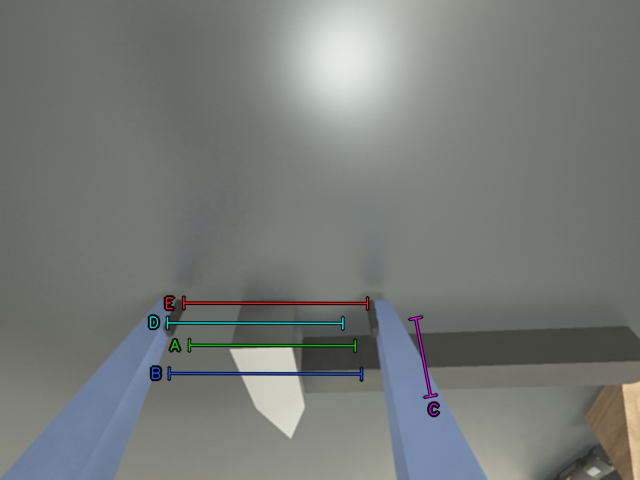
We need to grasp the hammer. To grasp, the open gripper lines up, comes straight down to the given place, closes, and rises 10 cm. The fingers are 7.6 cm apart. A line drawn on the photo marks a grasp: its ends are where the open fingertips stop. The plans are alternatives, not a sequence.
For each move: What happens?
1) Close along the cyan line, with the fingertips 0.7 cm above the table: It's held firmly, and lifts cleanly.
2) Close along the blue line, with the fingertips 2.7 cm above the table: The fingers miss it, and close on air.
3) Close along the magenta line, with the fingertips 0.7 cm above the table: It swings in the fingers, since they grip too far from its center of mass.
